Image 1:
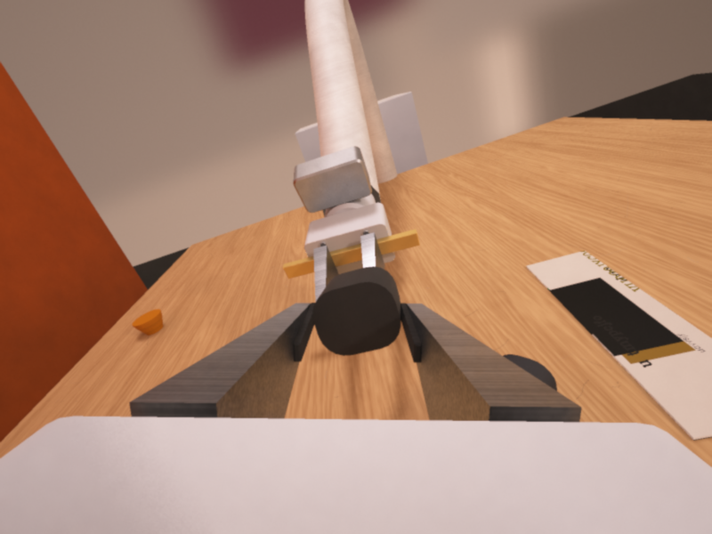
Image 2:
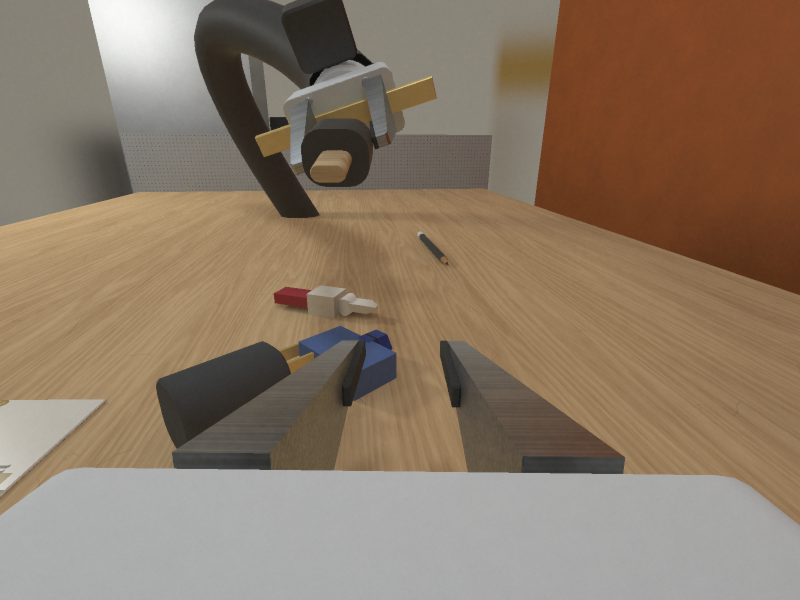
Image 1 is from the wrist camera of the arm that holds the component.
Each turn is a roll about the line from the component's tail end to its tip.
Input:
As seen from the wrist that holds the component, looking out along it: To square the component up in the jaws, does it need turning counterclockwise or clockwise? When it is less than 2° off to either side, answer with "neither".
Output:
Clockwise

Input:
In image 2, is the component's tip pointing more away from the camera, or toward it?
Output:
Toward
